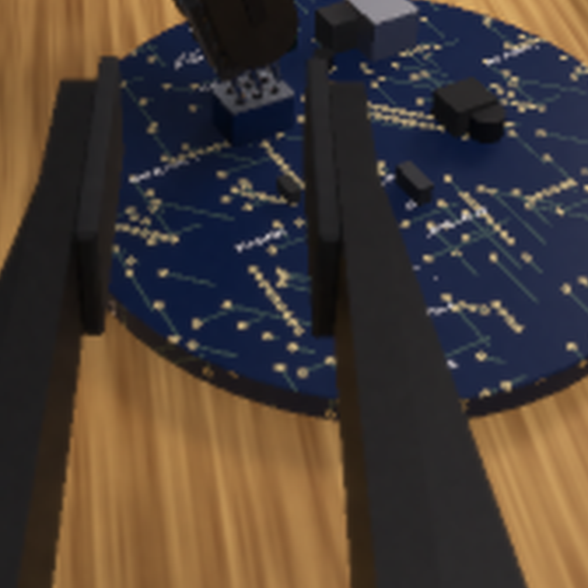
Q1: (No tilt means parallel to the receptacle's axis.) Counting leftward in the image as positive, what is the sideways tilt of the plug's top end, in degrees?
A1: 21°
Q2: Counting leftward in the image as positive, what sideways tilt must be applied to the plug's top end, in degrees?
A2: -21°
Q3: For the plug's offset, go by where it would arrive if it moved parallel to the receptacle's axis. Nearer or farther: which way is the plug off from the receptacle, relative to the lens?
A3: Nearer
